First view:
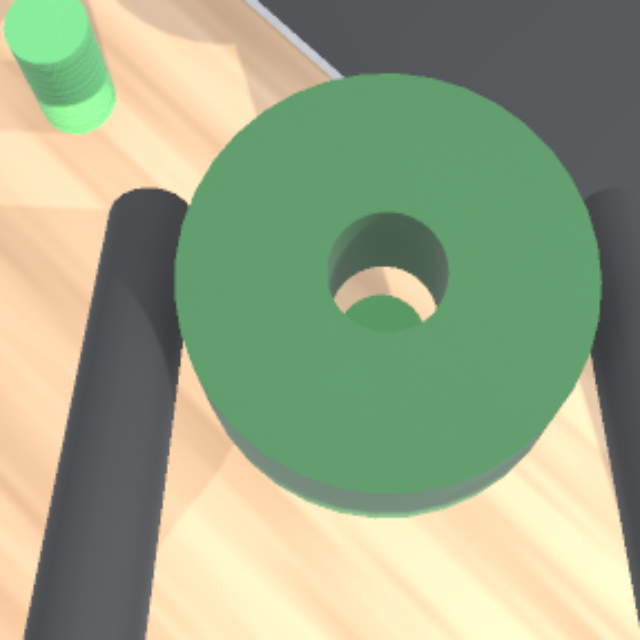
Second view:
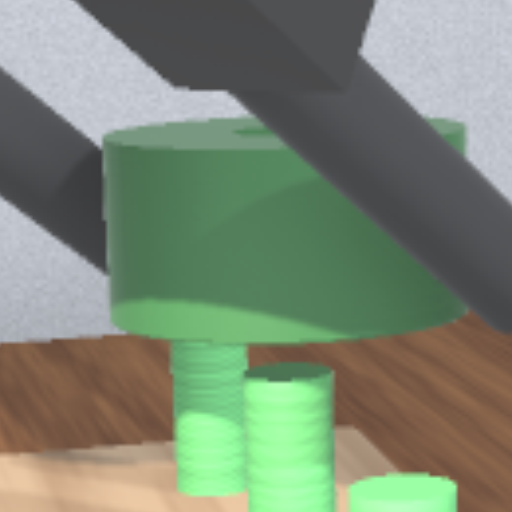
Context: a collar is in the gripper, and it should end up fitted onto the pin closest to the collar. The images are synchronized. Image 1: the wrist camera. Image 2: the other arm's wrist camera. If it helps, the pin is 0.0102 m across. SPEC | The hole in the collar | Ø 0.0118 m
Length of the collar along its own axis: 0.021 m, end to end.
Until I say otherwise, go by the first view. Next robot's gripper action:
Move the collar 0.9 mm toward the bottom of the picture. Then push it straight on.

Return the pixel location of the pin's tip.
(381, 339)

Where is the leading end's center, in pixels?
(383, 319)

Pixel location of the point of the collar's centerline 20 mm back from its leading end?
(387, 273)

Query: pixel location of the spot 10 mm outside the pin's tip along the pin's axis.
(384, 321)

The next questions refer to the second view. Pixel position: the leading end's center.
(290, 313)

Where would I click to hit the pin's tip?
(287, 371)

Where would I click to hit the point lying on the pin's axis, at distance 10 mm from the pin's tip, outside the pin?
(284, 285)

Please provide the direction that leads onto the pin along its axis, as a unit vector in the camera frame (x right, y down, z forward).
[0.03, 0.98, 0.18]

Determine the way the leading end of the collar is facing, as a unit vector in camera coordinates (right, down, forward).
[0.03, 0.99, 0.15]

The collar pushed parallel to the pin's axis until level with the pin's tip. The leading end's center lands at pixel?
(292, 370)

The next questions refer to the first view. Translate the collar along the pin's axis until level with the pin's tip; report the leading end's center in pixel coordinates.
(381, 331)

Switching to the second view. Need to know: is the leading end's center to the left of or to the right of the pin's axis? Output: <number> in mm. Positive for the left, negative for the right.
-0.6
